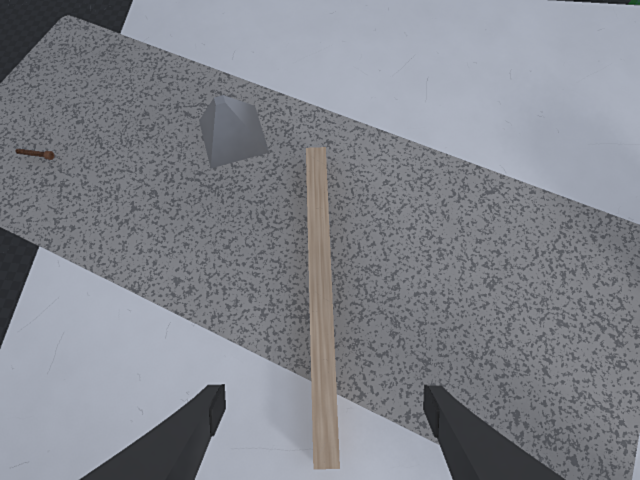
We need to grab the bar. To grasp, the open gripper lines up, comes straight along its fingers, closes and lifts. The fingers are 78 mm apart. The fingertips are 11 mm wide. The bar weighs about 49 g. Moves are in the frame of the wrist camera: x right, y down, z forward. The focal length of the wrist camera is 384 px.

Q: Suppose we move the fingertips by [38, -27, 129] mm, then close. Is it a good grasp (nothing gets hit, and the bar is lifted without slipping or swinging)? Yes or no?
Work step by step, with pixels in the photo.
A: Open fingertips: [320, 287] and [427, 287]
Their height above the table: 13 mm
Way in: a finger hits the bar at [319, 300].
Answer: No
